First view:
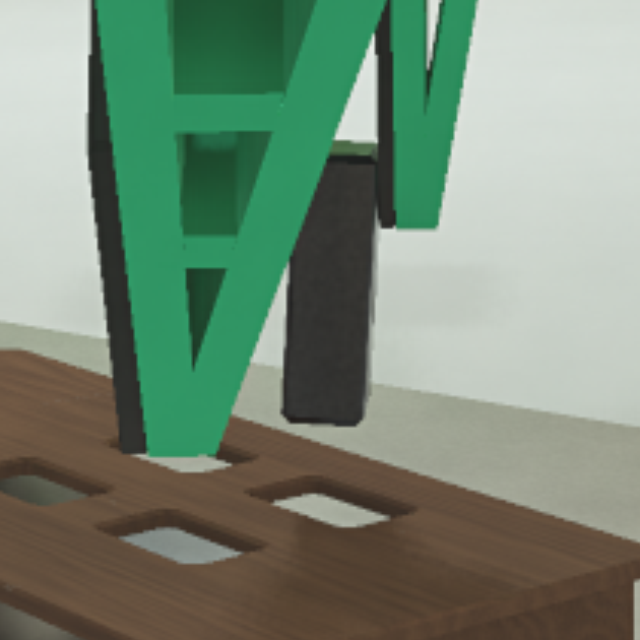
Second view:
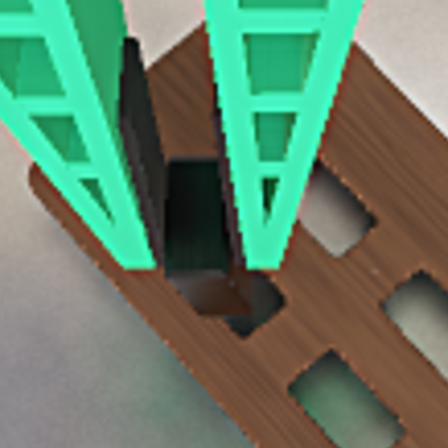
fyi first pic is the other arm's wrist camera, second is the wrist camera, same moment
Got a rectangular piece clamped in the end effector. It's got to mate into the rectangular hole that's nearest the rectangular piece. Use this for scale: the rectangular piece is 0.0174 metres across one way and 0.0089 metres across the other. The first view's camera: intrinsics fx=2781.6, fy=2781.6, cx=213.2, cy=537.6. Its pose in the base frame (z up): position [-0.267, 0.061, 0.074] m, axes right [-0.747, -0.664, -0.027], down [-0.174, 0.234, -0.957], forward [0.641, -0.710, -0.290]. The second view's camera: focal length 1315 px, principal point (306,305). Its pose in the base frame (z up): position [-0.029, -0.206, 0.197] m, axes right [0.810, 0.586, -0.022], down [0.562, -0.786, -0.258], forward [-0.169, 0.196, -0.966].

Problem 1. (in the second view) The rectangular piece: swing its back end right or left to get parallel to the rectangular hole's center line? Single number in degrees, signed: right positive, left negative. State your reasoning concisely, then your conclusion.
Bottom at (226,262)
20 mm back along its center line: (206,231)
If it were straight, that would be at (215,222)
The difference has a component of 10.9 px left
At about 7.0 px/mm, that's 10.9 / 7.0 = 1.6 mm
Its back end leans asin(1.6 / 20) = 5° that way, so its bottom points right
Answer: 5

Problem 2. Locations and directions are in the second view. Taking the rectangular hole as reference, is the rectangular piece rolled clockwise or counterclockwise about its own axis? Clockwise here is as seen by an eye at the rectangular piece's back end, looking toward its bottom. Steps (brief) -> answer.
Across its bottom, its midline runs from (204,263) to (248,262)
Matched to the rectangular hole, that would run from (209,277) to (243,247)
So it's rolled about 42° clockwise
Answer: clockwise

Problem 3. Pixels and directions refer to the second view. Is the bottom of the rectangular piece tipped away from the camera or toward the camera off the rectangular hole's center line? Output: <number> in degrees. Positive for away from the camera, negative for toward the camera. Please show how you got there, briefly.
If it were straight, the rectangular piece would be seen about 17° from end-on
It's seen about 15° from end-on
Its back end leans 17 - 15 = 2° toward the camera, so its bottom points away from the camera
Answer: 2
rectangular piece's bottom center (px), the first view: (326,411)
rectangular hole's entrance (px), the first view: (330,500)
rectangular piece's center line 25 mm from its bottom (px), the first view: (338,184)
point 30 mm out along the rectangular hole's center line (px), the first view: (326,232)
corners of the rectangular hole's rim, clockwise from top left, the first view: (242,491), (314,475), (419,509), (346,527)
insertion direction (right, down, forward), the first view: [0.03, 0.96, 0.29]
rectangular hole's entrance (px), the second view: (229,278)
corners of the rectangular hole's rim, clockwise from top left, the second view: (169,258), (216,218), (290,299), (243,340)
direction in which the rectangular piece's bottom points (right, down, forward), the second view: [0.08, 0.19, 0.98]
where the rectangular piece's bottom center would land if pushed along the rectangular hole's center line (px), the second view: (231,280)
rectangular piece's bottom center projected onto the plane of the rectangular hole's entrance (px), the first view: (327,499)

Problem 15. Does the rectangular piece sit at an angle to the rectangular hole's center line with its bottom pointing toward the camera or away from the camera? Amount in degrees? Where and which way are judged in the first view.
toward, 4 deg

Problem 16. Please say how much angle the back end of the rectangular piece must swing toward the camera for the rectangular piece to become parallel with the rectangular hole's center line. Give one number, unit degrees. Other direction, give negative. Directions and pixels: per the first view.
4
